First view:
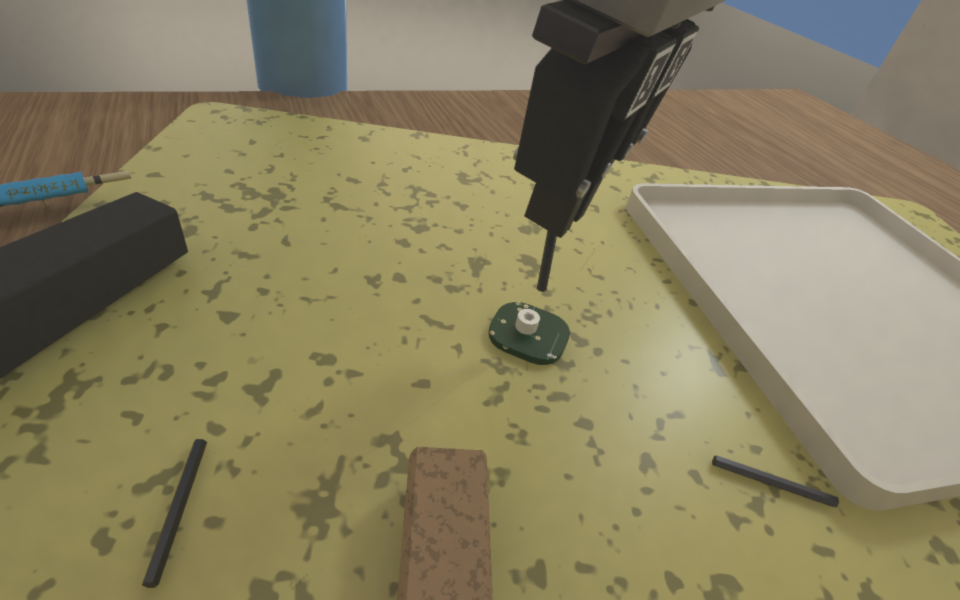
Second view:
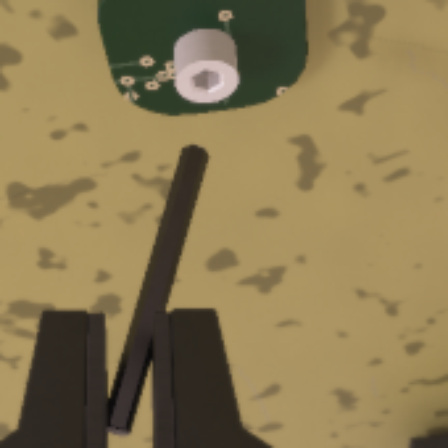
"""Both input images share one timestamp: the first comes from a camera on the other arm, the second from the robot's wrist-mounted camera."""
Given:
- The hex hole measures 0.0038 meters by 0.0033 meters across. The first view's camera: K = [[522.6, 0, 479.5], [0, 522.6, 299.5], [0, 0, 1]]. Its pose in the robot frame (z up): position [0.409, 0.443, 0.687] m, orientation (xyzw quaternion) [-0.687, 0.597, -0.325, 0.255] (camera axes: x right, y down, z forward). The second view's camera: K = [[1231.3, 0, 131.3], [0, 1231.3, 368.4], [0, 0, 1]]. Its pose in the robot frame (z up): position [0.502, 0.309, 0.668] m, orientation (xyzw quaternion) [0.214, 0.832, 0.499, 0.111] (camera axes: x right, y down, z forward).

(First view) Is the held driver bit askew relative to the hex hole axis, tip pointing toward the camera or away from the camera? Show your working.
If it were straight, the held driver bit would be seen about 51° from end-on
It's seen about 71° from end-on
Its back end leans 71 - 51 = 20° away from the camera, so its tip points toward the camera
Answer: toward
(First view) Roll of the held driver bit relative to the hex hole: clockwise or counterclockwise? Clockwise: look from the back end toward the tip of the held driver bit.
counterclockwise
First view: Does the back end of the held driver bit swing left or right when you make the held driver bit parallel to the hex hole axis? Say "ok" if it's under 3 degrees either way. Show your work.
Tip at [541, 290]
10 mm back along its center line: [546, 262]
If it were straight, that would be at [548, 267]
The difference has a component of 2.7 px left
At about 3.05 px/mm, that's 2.7 / 3.05 = 0.9 mm
Its back end leans asin(0.9 / 10) = 5° that way, so its tip points right
Answer: right
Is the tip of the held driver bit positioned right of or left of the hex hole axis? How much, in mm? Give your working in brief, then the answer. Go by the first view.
Tip at [541, 290], hex hole at [529, 316]
Gap along the axis ≈ 11.5 mm
Pushed straight in, it lands at [534, 314]
Its miss has a component of 4.6 px right
Scale that way ≈ 2.85 px/mm
Offset = 4.6 / 2.85 = 1.6 mm
Answer: right, 1.6 mm
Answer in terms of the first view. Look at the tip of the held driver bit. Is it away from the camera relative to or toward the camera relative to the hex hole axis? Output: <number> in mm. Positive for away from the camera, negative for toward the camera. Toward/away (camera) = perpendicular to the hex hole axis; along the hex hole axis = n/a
+1.6
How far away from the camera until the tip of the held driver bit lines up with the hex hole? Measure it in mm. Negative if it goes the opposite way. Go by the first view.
-1.6
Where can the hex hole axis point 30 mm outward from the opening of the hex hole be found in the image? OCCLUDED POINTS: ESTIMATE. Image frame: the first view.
[548, 247]
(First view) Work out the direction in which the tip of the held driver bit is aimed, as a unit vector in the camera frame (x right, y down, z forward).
[-0.13, 0.92, 0.36]
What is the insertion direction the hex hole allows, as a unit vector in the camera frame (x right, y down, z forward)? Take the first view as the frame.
[-0.14, 0.74, 0.66]
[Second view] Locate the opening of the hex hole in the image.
[207, 81]
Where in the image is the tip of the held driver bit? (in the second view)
[196, 150]
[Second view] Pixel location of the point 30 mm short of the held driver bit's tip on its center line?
[128, 384]
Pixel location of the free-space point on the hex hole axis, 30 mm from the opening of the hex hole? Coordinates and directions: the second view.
[222, 287]
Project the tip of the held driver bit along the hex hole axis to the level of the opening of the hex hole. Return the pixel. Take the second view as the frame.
[191, 76]
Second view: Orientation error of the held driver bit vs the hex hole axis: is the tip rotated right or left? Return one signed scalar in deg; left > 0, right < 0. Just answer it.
-18
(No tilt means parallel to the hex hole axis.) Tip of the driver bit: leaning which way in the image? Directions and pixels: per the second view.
Right
